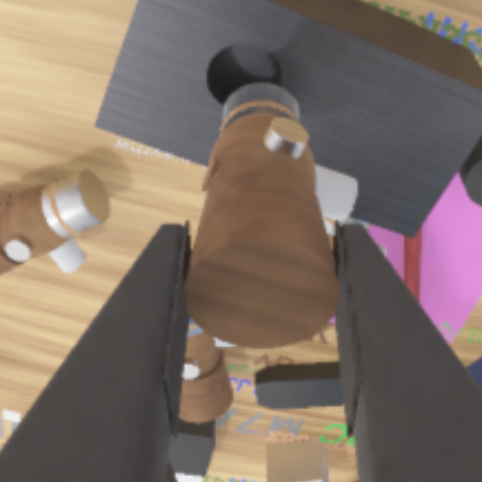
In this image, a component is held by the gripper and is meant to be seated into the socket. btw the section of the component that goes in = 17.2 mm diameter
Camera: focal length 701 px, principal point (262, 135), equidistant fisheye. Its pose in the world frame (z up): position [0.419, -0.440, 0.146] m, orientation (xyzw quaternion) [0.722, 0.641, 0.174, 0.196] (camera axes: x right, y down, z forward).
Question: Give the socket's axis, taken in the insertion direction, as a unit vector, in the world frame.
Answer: [0.00, 0.00, -1.00]
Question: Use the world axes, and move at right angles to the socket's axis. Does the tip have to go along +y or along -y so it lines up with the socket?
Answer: -y
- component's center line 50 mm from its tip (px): (262, 273)
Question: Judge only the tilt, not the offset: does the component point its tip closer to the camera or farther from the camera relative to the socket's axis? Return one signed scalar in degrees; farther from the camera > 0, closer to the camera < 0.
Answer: -2
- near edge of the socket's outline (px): (245, 43)
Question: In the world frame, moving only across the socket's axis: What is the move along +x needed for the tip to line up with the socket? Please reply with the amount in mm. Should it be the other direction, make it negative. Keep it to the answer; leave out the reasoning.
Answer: -5
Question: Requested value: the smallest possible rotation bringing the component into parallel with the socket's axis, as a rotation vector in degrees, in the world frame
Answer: [0, -2, 0]
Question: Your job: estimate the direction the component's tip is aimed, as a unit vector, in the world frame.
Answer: [-0.04, 0.00, -1.00]
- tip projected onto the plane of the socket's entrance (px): (261, 94)
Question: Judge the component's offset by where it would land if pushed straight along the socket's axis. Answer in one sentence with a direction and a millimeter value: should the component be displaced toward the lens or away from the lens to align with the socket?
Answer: It should be displaced 4 mm toward the lens.
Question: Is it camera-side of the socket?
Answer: No.
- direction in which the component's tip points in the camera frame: [0.00, -0.54, 0.84]
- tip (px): (261, 115)
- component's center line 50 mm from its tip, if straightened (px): (261, 264)
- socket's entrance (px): (244, 78)
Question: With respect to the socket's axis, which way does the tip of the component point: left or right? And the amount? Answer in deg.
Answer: 0°
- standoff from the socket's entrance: 10 mm
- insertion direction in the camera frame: [0.00, -0.51, 0.86]
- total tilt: 2°
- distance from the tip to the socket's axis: 6 mm
